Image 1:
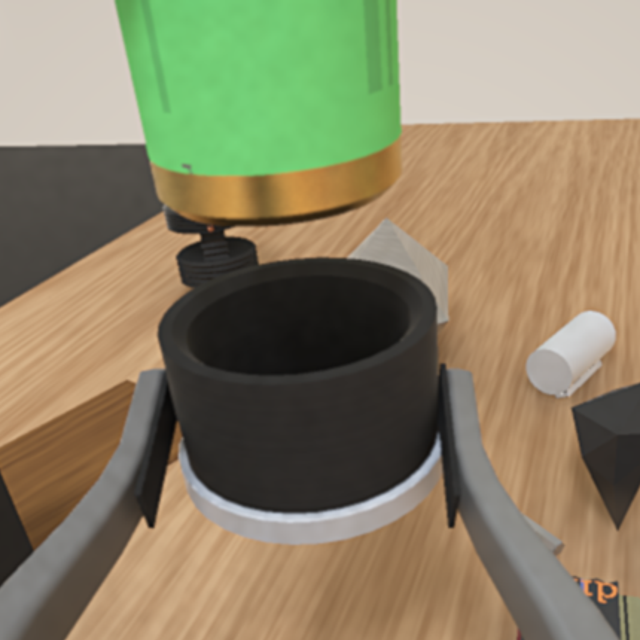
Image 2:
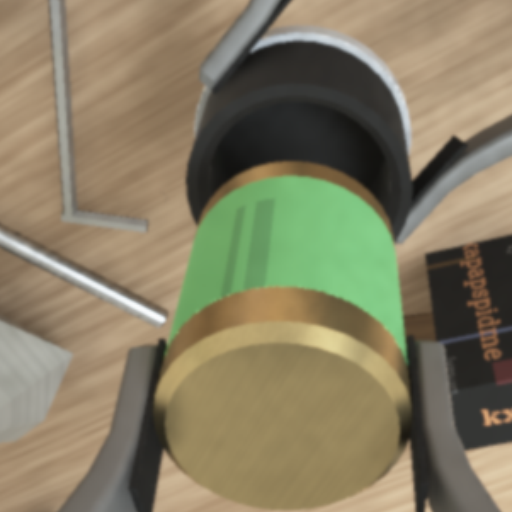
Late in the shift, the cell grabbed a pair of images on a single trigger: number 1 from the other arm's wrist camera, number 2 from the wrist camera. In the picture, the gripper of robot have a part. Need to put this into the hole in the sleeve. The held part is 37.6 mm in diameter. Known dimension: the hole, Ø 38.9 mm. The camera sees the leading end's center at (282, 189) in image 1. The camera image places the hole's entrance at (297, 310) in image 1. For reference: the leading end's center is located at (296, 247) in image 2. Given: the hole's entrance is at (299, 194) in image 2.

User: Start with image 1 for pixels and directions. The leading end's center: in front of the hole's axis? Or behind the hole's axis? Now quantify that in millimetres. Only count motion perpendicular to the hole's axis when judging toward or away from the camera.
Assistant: 0 mm
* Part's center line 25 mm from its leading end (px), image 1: (259, 7)
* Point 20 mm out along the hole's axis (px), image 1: (283, 195)
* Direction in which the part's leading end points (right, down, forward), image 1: [0.07, 0.83, 0.55]
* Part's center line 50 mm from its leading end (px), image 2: (283, 430)
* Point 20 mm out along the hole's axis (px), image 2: (296, 244)
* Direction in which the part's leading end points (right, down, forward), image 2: [-0.02, -0.63, 0.78]
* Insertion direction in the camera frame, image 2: [-0.02, -0.63, 0.78]
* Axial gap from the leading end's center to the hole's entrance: 21 mm
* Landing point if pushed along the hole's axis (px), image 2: (299, 194)
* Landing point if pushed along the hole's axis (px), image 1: (297, 310)
